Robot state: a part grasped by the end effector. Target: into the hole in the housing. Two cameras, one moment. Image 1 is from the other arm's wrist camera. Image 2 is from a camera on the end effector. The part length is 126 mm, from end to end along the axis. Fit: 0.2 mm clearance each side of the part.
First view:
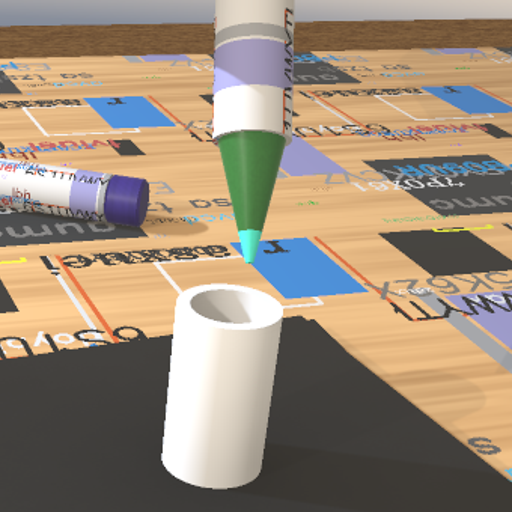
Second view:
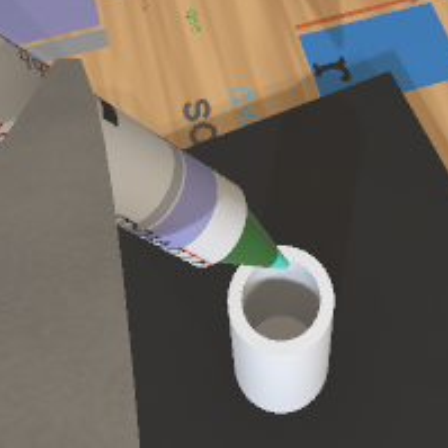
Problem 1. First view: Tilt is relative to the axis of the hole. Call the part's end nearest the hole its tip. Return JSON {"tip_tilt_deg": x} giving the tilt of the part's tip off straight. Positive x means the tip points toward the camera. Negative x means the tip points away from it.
{"tip_tilt_deg": 34}
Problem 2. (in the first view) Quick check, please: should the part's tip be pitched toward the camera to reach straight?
No
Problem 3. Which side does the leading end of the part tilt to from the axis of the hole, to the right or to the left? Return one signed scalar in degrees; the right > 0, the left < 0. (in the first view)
6
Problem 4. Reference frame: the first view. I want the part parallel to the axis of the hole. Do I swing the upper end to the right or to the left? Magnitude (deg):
6 degrees right
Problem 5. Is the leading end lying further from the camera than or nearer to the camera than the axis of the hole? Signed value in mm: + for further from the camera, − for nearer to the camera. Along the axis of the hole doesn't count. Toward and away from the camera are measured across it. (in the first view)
-0.6
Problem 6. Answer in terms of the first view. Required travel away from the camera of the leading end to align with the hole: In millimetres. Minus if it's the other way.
0.6
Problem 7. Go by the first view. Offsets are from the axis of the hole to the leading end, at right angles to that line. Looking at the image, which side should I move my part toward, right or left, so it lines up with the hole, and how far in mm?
Left, 3.1 mm
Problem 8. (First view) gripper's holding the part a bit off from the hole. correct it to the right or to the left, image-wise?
to the left
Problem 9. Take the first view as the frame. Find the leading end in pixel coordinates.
(249, 263)
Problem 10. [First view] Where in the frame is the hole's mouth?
(229, 306)
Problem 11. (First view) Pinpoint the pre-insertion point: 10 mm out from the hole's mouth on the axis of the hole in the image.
(234, 262)
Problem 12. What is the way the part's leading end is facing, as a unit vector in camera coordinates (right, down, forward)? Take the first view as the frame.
[-0.03, 1.00, -0.05]
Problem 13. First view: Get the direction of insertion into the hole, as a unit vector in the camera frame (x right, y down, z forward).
[-0.06, 0.86, 0.51]
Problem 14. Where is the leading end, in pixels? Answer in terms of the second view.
(285, 265)
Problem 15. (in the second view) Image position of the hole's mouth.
(280, 298)
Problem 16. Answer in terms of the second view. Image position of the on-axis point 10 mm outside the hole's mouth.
(280, 280)
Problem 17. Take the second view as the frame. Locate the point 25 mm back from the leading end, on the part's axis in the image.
(214, 223)
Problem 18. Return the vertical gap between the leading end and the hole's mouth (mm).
10.6
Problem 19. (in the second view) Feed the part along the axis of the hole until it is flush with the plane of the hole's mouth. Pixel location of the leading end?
(285, 284)
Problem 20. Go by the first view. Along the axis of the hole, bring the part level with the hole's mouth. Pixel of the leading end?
(243, 308)
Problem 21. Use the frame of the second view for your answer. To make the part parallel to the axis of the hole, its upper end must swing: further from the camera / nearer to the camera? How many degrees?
1 degree further
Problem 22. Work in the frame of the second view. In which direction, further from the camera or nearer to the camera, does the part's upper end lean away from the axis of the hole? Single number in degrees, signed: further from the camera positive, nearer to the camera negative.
-1
